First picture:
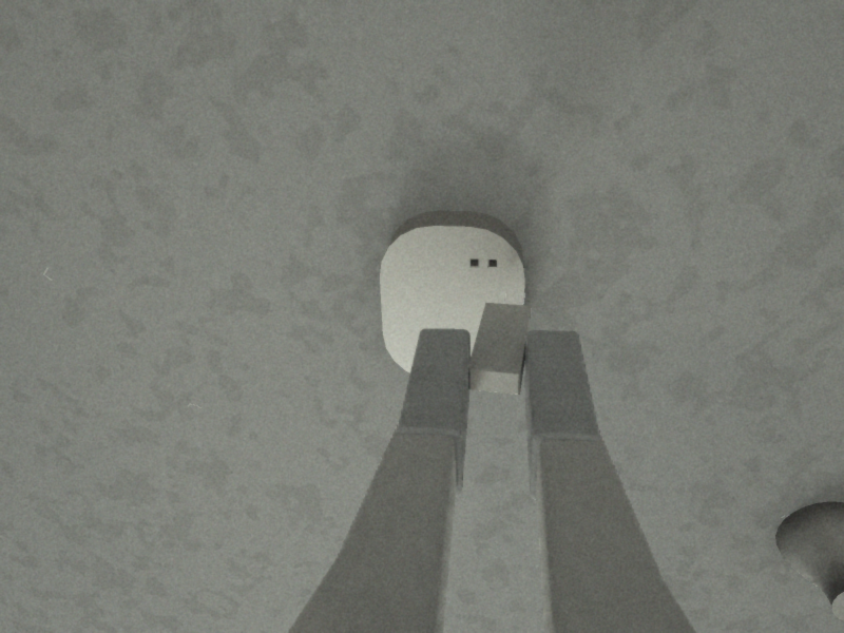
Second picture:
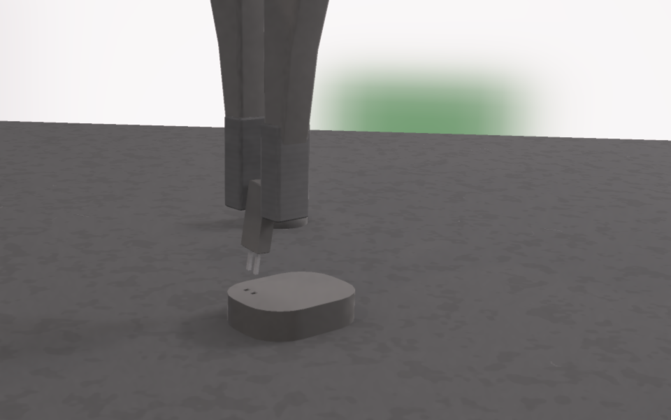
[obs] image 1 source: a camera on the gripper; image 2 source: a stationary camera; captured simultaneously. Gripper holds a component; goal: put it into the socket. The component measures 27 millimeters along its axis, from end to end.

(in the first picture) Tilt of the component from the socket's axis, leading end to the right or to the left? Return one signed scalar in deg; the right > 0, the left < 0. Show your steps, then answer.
Leading end at (512, 294)
20 mm back along its center line: (499, 356)
If it were straight, that would be at (513, 350)
The difference has a component of 13.9 px to the left
At about 6.27 px/mm, that's 13.9 / 6.27 = 2.2 mm
Its back end leans asin(2.2 / 20) = 6° that way, so its leading end points to the right
So: 6
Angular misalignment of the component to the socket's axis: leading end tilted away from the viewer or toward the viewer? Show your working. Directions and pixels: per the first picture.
If it were straight, the component would be seen about 27° from end-on
It's seen about 31° from end-on
Its back end leans 31 - 27 = 4° away from the viewer, so its leading end points toward the viewer
So: toward
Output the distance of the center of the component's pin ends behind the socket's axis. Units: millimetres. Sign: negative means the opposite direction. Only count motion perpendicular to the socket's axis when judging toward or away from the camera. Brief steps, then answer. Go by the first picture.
The first picture: leading end at (512, 294), socket at (483, 263)
The second picture: leading end at (252, 271), socket at (249, 291)
Let g be the gap along the axis, d the offset away from the first picture's camera, and s the offset to the right in the first picture
s ≈ 5.6 mm
In the first picture it looks 5.4 mm out along the axis: 0.41 g + 0.91 d - 0.05 s = 5.4
In the second picture it looks 5.6 mm out along the axis: 0.95 g + 0.19 d + 0.26 s = 5.6
Solving: g = 3.4 mm, d = 4.7 mm
So: 4.7
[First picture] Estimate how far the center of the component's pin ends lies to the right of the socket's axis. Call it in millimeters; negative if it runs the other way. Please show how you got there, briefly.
Leading end at (512, 294), socket at (483, 263)
Gap along the axis ≈ 3.4 mm
Pushed straight in, it lands at (512, 286)
Its miss has a component of 29.4 px to the right
Scale that way ≈ 5.26 px/mm
Offset = 29.4 / 5.26 = 5.6 mm
So: 5.6
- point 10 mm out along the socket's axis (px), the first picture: (481, 286)
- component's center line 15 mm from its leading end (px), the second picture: (258, 222)
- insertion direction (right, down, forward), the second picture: [-0.03, 0.97, 0.24]
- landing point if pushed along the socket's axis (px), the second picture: (252, 282)
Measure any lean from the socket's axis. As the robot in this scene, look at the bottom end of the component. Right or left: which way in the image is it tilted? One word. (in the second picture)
left
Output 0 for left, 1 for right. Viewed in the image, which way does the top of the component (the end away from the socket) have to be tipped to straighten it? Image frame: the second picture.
0
